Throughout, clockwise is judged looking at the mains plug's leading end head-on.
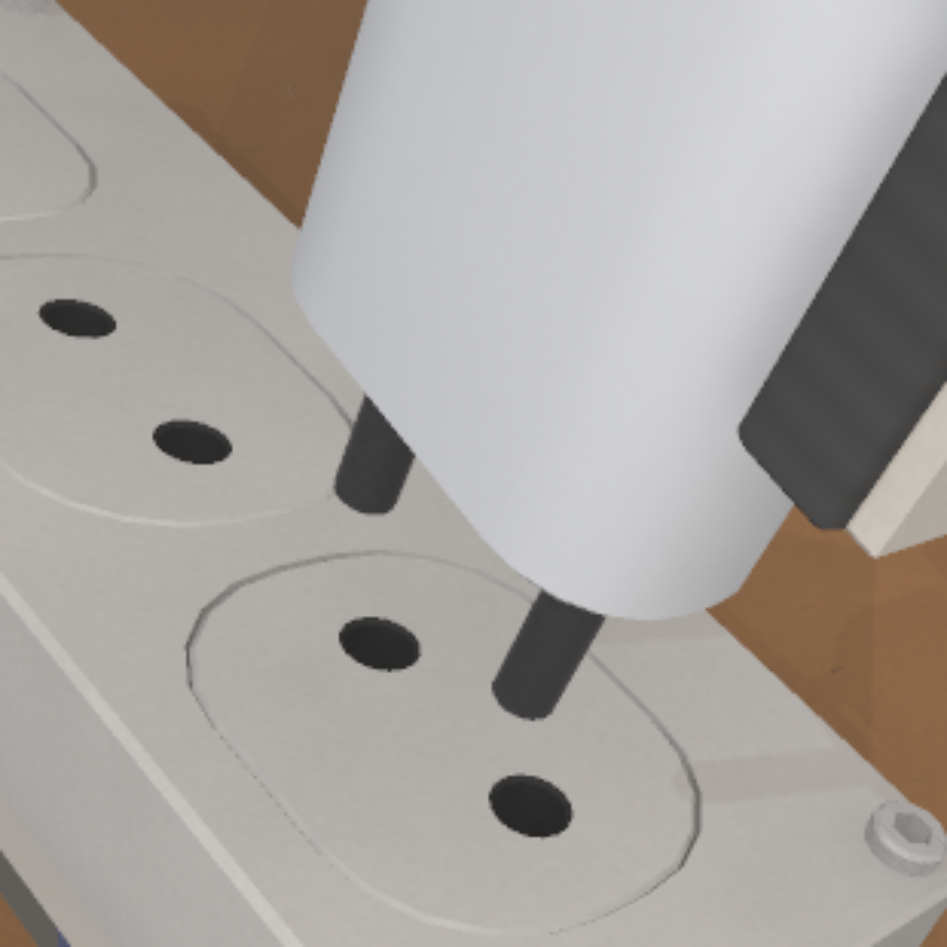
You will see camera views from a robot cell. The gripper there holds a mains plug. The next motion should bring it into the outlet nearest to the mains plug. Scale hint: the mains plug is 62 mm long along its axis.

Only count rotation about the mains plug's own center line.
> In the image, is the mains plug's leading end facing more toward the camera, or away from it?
away
